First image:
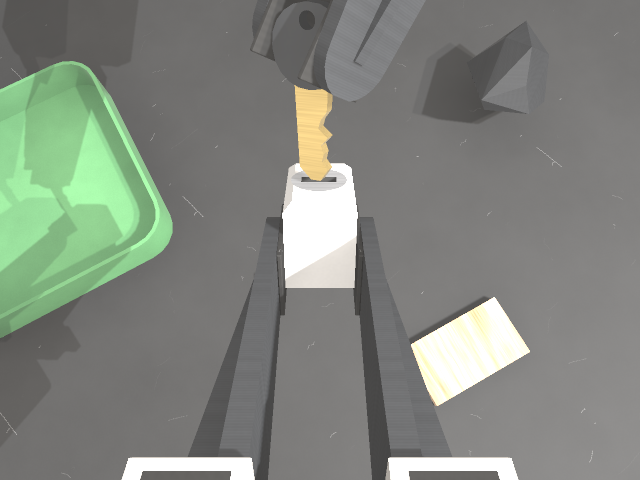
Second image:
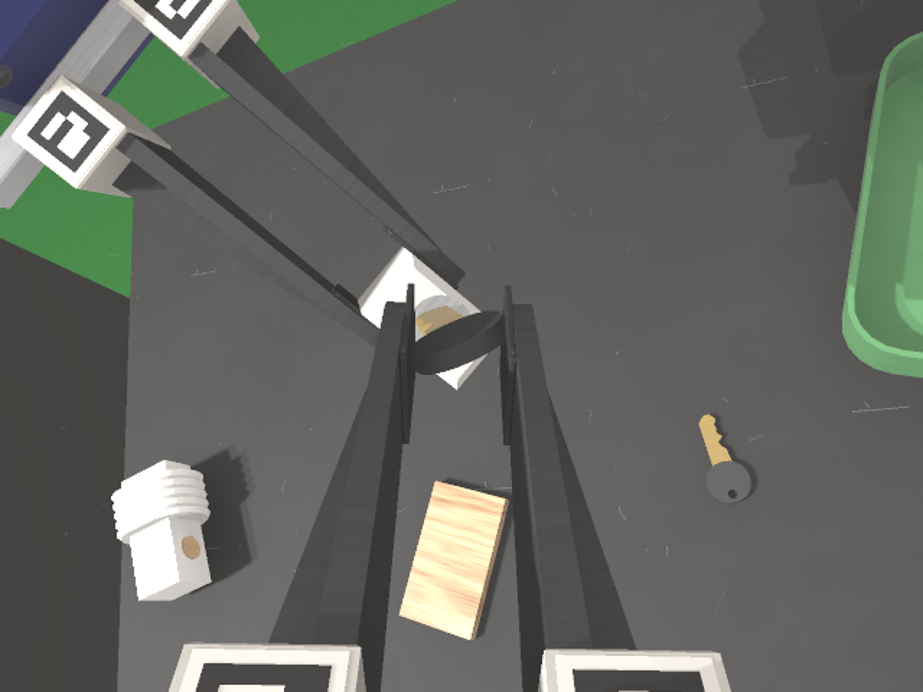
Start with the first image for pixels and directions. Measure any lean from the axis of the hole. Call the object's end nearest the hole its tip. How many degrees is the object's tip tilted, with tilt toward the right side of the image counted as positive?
2°

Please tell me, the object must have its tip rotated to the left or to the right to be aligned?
To the left.

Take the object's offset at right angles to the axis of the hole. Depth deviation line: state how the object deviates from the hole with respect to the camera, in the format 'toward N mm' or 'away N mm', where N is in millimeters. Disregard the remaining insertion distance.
toward 4 mm

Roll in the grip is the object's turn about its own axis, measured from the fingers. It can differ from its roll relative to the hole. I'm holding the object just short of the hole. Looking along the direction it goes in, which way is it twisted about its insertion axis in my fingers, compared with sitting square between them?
Counterclockwise

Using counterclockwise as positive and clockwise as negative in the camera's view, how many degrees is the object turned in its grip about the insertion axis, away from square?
+24°

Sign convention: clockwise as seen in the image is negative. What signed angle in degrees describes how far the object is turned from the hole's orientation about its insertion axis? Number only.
-26

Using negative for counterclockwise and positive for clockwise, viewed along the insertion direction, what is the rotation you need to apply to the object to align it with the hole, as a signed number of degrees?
-26°
